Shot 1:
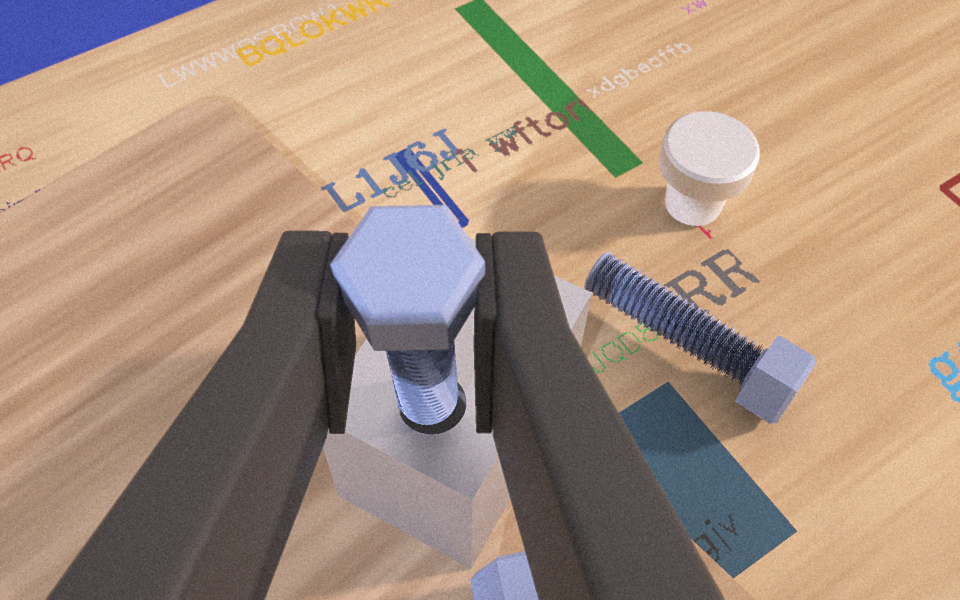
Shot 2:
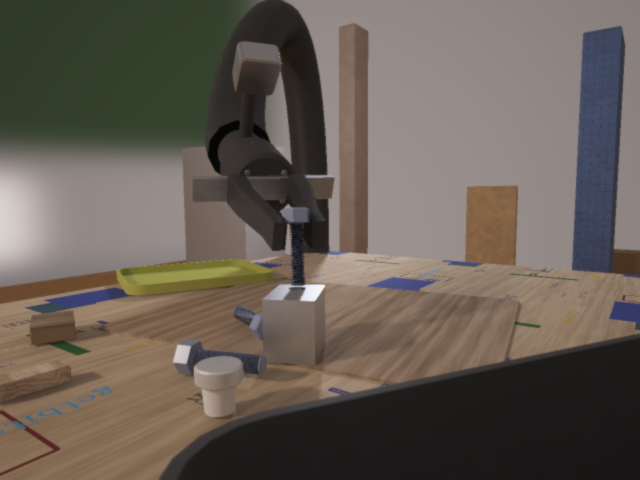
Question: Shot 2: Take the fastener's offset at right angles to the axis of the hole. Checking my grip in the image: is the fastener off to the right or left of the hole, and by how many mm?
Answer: Right, 0.8 mm

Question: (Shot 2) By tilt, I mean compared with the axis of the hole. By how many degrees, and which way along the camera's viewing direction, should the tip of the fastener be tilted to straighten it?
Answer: 7° away from the camera
